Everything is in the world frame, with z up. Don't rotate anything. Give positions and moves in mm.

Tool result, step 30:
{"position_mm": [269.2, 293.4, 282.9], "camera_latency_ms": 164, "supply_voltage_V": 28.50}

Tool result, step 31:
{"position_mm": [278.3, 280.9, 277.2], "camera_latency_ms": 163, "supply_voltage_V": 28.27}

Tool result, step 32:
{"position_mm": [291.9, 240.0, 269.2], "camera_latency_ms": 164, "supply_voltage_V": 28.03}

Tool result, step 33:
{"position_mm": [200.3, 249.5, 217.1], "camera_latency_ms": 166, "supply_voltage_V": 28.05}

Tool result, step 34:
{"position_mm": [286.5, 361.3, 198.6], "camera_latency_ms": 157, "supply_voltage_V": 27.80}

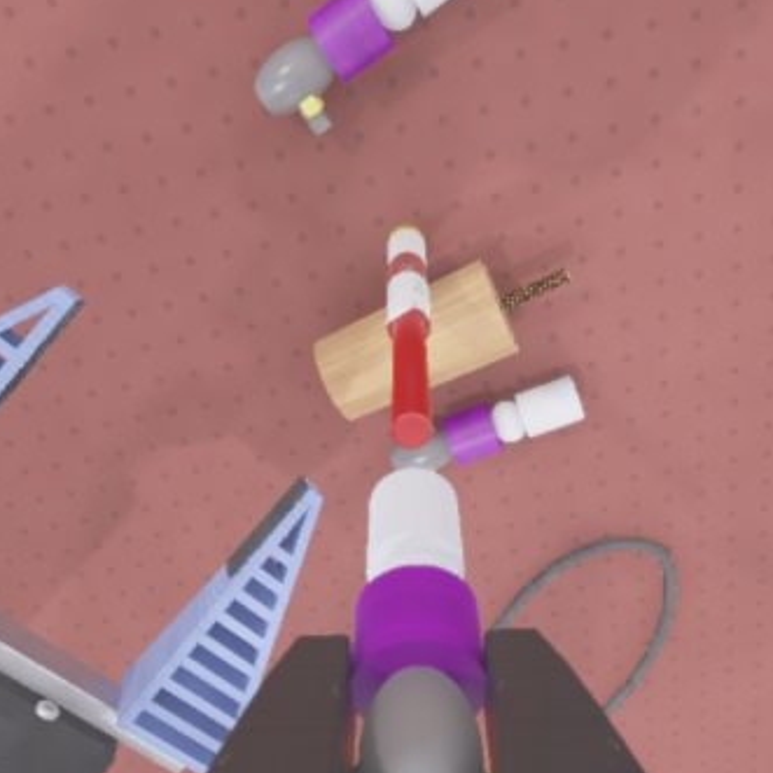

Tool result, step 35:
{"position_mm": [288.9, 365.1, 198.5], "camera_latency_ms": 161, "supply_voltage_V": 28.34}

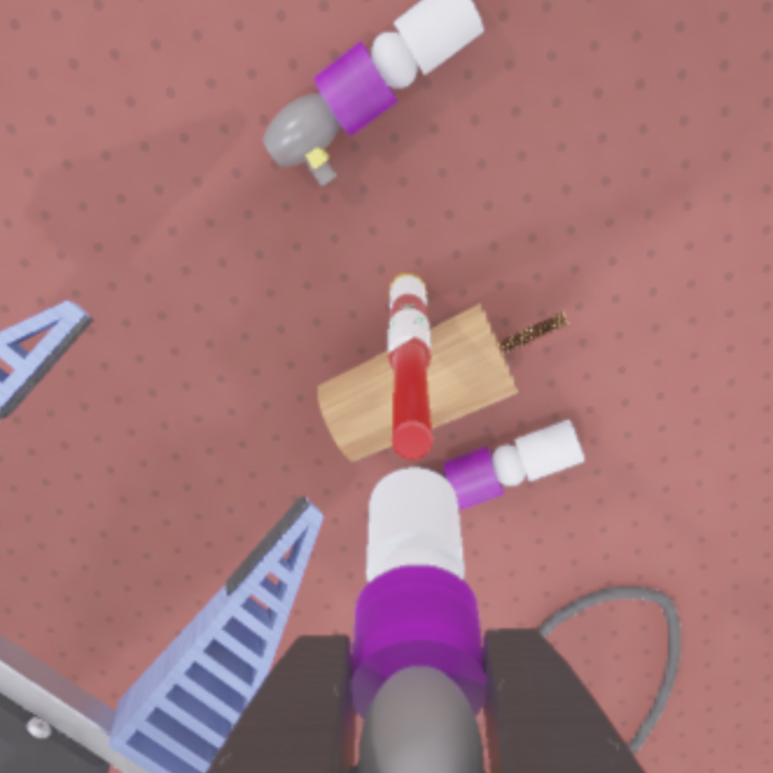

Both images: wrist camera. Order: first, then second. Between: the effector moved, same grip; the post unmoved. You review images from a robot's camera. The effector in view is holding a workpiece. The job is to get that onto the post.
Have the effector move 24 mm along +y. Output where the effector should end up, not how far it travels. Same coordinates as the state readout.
[288.9, 389.1, 198.5]
